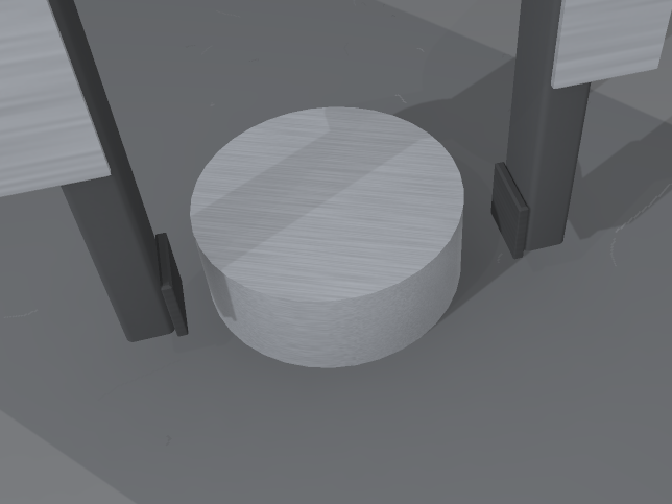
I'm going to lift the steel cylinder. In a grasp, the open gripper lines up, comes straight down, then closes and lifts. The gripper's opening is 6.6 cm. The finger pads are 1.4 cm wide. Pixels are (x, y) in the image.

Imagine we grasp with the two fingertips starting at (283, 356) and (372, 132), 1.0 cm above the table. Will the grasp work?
Yes.
